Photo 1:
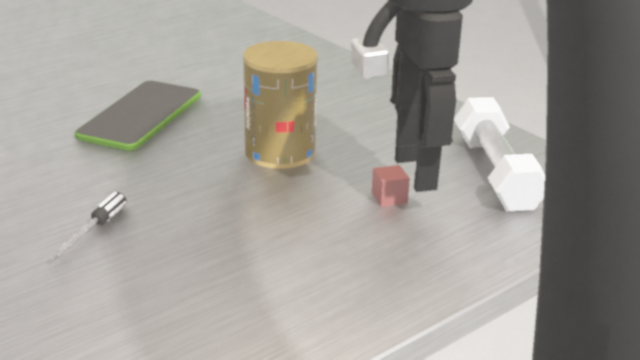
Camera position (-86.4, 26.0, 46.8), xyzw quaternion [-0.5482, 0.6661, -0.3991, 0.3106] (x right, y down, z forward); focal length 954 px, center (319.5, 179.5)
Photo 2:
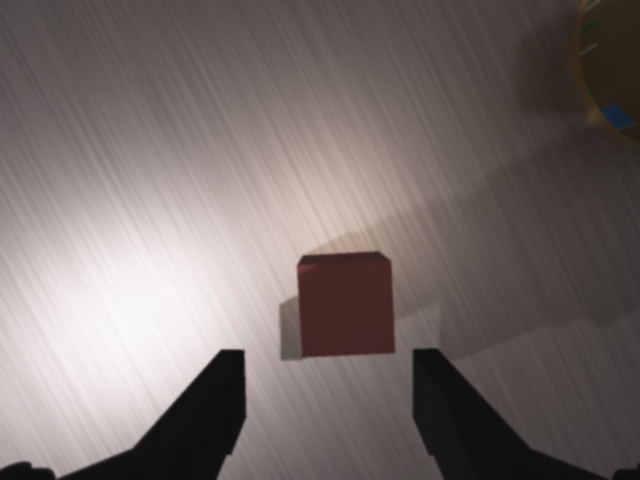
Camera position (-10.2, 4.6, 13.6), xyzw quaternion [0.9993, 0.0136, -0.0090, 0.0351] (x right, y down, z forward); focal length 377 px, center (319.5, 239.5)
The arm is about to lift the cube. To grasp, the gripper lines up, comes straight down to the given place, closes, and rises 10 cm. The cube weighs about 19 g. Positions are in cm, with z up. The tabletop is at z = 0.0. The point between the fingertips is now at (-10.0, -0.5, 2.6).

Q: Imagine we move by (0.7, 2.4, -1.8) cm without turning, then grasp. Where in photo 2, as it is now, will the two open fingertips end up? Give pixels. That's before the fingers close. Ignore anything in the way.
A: (278, 292) and (423, 291)

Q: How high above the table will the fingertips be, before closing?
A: 0.8 cm

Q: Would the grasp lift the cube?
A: Yes.

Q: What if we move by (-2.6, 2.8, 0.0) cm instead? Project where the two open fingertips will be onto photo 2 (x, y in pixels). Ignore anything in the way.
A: (159, 289) and (326, 288)

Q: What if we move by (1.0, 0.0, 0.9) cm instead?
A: (274, 399) and (456, 399)
